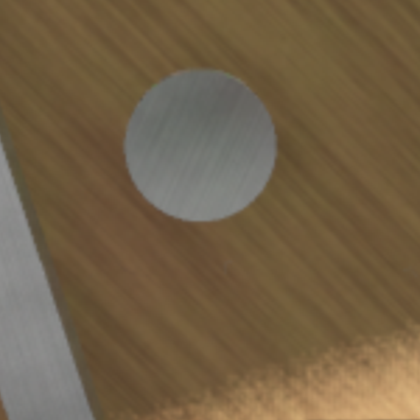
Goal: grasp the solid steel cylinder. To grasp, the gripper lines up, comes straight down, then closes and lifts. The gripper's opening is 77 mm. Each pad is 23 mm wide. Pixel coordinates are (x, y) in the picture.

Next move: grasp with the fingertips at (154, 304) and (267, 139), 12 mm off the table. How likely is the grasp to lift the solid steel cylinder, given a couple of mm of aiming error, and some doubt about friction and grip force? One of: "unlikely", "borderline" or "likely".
unlikely
